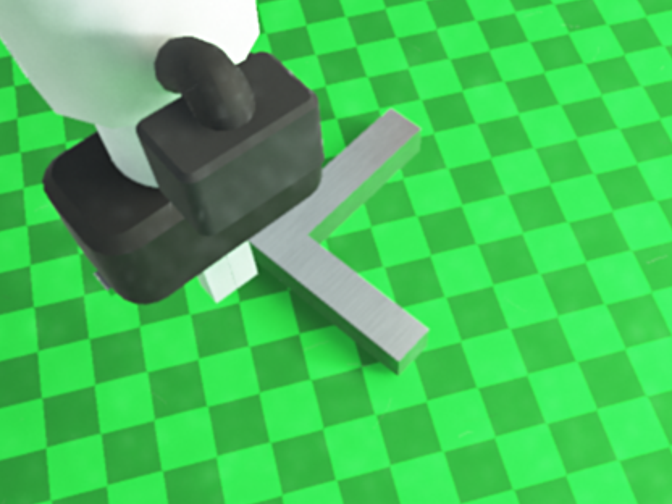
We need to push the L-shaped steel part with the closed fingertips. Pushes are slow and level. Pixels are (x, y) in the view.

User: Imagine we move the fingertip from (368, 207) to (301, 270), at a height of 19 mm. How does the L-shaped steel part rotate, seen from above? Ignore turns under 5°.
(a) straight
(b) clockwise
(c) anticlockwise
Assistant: a
